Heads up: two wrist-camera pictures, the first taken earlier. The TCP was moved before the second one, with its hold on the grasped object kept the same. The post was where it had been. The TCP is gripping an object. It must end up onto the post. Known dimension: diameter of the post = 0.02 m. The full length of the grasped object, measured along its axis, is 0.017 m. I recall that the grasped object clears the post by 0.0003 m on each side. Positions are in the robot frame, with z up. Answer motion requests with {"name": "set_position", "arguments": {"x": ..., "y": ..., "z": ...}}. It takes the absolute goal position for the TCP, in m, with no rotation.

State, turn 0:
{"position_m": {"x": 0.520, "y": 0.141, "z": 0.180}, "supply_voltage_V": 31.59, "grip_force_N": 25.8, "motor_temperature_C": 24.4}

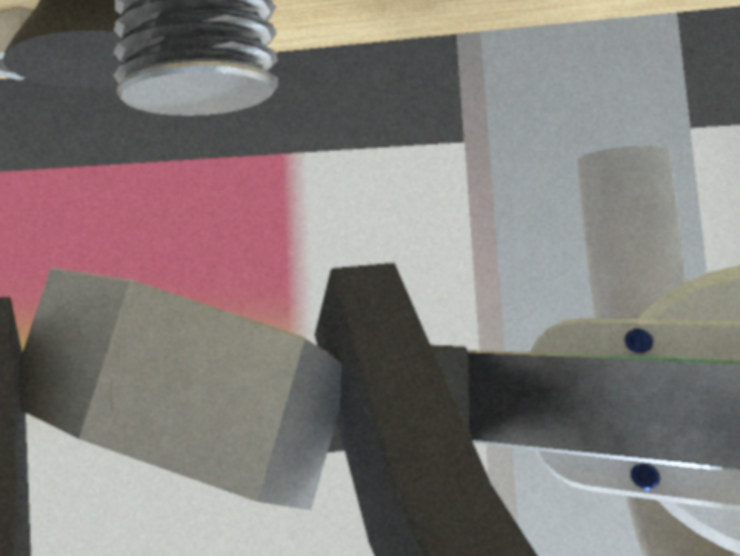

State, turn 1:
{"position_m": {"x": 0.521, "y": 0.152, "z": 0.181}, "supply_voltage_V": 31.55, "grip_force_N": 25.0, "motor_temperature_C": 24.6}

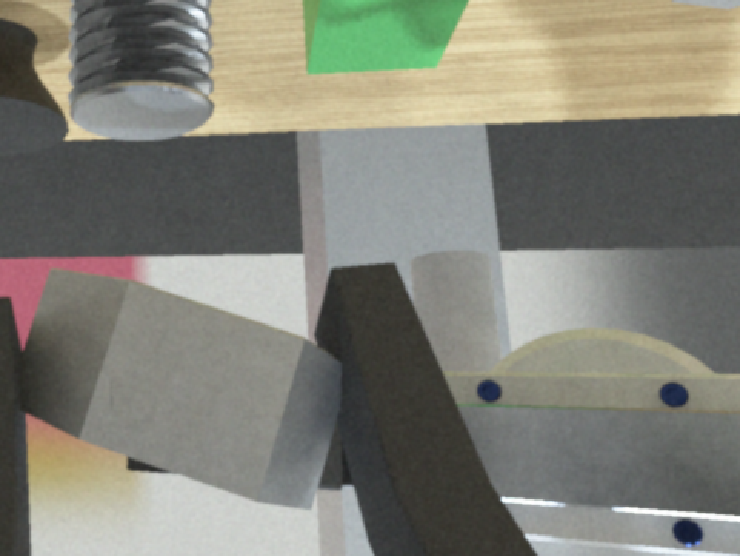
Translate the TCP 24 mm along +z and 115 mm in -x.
{"name": "set_position", "arguments": {"x": 0.406, "y": 0.152, "z": 0.205}}
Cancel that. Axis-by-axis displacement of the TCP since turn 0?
{"x": 0.001, "y": 0.011, "z": 0.001}
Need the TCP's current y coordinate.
0.152
